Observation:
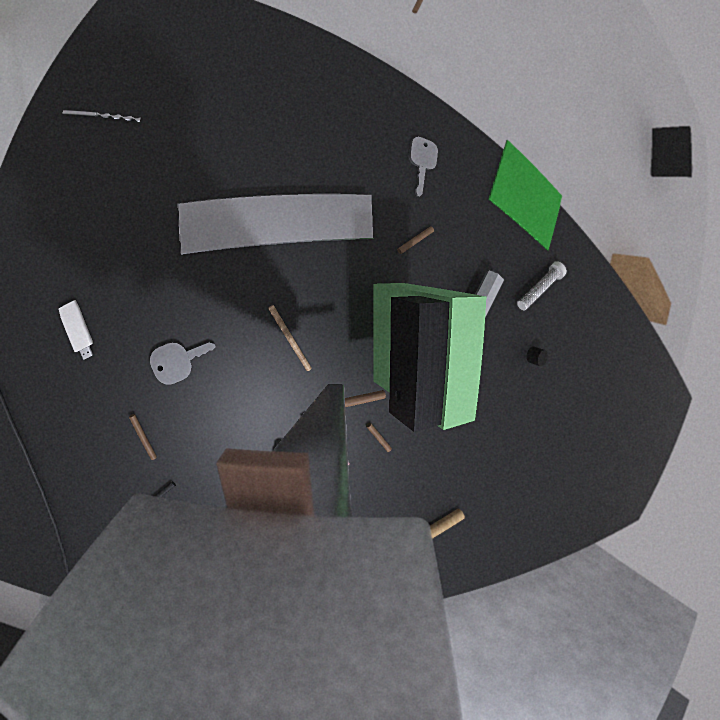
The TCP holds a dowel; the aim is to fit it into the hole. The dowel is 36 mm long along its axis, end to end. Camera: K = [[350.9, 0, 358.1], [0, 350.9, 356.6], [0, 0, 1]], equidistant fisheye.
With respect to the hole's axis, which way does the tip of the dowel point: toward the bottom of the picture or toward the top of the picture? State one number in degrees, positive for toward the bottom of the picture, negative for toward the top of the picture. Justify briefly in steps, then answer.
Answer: Tip at (383, 394)
20 mm back along its center line: (351, 401)
If it were straight, that would be at (351, 400)
The difference has a component of 0.8 px toward the bottom of the picture
At about 1.81 px/mm, that's 0.8 / 1.81 = 0.4 mm
Its back end leans asin(0.4 / 20) = 1° that way, so its tip points toward the top of the picture
Answer: -1

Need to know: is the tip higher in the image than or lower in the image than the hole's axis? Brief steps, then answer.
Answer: Tip at (383, 394), hole at (398, 395)
Gap along the axis ≈ 9.3 mm
Pushed straight in, it lands at (397, 391)
Its miss has a component of 3.8 px toward the top of the picture
Scale that way ≈ 1.71 px/mm
Offset = 3.8 / 1.71 = 2.2 mm
Answer: higher

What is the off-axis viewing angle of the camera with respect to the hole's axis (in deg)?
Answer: 61

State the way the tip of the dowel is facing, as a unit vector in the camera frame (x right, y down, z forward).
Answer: [0.91, -0.15, 0.39]

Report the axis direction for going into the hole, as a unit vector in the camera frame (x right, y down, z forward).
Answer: [0.91, -0.13, 0.40]

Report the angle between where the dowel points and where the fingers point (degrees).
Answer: 64

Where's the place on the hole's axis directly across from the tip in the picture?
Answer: (384, 398)

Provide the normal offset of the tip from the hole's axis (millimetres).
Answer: 2.3
